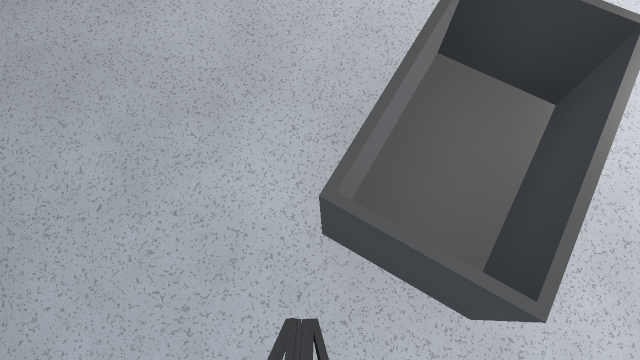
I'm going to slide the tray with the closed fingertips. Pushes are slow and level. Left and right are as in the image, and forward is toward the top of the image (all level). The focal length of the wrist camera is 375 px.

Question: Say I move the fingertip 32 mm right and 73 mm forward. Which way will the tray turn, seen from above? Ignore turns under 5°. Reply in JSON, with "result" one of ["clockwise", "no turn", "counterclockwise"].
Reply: {"result": "clockwise"}
